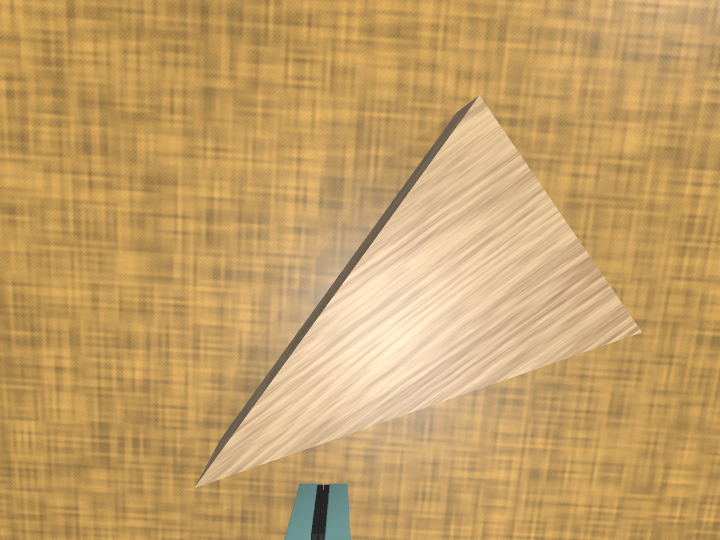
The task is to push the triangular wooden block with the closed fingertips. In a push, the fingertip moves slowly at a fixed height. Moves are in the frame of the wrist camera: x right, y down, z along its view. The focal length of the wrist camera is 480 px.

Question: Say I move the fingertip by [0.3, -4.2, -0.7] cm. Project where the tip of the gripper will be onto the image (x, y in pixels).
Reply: [331, 372]

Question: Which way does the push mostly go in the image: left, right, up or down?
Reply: up

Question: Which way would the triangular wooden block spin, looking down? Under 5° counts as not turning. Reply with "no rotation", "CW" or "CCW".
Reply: CW
